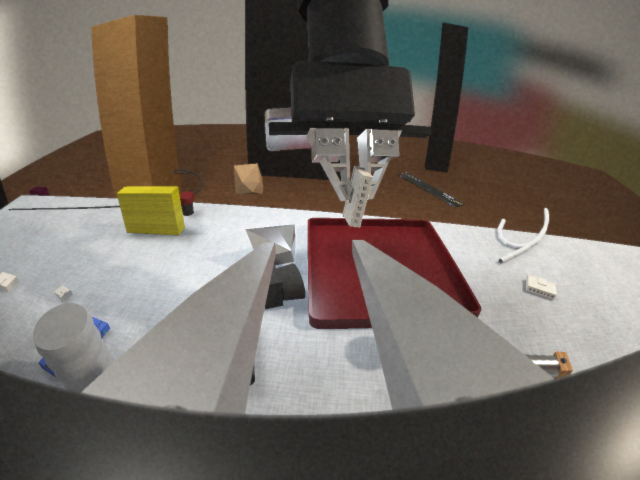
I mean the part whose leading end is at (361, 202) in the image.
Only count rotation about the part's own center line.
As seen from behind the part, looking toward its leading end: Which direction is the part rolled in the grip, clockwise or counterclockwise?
Counterclockwise
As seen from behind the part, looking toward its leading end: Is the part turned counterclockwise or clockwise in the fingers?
Counterclockwise
